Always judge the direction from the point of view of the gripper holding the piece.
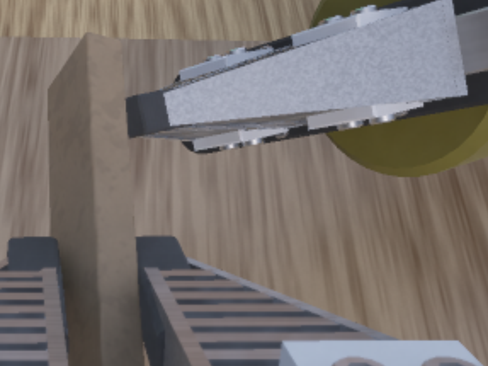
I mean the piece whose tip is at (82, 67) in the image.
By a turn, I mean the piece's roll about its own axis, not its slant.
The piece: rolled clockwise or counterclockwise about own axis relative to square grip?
Clockwise
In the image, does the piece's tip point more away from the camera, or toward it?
Away
